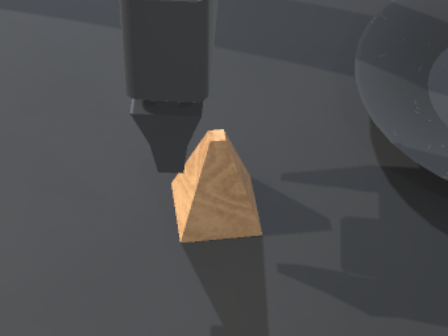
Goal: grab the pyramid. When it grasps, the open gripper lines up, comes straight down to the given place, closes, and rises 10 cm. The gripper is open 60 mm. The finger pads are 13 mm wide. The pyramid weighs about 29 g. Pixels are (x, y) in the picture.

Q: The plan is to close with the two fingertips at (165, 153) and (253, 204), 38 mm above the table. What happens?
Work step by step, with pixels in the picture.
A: Way in: clear.
The fingers overlap it by 17 mm from their tips.
They meet a corner or a slope.
That's too steep for friction to hold.
Answer: It slips out as the fingers close.
